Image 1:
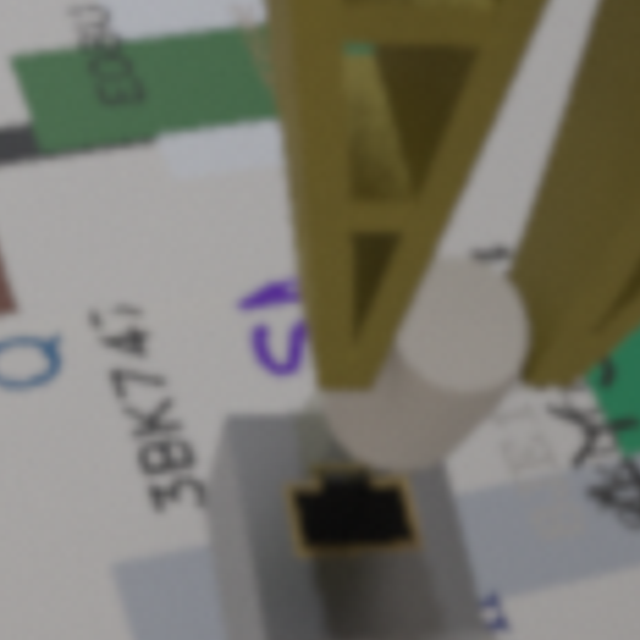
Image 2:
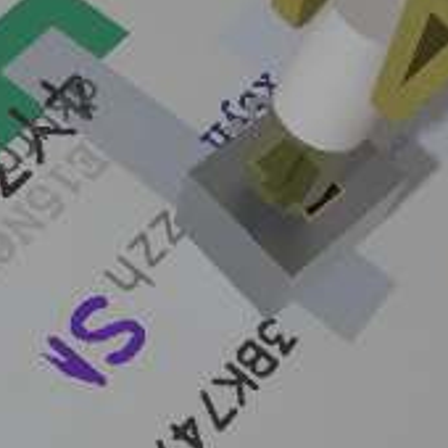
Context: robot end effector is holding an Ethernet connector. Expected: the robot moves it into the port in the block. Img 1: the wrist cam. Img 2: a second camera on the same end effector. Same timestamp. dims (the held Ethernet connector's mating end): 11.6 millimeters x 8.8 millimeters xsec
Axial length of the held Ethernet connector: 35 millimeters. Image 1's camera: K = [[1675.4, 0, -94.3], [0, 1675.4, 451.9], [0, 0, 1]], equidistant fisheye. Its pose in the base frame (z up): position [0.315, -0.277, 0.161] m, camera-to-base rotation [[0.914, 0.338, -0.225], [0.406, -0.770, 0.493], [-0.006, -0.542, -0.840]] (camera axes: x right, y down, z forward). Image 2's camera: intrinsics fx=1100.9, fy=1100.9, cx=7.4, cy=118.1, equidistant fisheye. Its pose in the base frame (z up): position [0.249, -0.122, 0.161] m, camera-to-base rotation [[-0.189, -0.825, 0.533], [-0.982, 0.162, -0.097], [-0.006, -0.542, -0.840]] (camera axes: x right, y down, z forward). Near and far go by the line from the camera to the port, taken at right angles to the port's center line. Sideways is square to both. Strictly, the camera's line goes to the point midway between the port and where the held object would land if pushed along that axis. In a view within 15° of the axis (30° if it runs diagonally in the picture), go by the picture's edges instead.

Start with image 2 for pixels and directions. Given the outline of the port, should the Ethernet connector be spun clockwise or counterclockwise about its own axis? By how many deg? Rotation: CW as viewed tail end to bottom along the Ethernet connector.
2° counterclockwise
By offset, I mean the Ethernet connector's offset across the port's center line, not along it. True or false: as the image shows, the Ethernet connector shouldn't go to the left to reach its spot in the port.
True
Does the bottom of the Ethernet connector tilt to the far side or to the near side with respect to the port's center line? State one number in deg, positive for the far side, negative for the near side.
-14
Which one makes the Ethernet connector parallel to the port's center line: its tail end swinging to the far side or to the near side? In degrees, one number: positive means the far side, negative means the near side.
-14
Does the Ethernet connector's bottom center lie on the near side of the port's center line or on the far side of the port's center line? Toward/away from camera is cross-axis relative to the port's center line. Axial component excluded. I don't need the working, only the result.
near side
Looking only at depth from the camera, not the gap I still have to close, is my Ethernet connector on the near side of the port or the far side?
It's on the near side.
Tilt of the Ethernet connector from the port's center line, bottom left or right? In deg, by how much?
6° left
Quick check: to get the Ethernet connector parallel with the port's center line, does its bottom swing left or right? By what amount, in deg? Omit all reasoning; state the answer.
6° right
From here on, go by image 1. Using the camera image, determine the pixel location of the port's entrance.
[353, 516]
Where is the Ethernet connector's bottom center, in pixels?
[351, 448]
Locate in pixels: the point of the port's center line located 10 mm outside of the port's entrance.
[375, 464]
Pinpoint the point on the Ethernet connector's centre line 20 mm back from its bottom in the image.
[409, 381]
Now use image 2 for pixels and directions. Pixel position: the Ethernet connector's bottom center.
[280, 182]
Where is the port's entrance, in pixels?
[298, 176]
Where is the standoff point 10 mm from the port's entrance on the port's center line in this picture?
[312, 142]
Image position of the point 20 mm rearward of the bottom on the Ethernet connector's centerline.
[333, 90]
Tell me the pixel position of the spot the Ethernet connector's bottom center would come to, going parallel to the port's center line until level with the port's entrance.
[274, 196]
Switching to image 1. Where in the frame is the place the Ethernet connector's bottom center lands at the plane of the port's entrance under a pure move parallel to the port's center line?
[342, 471]
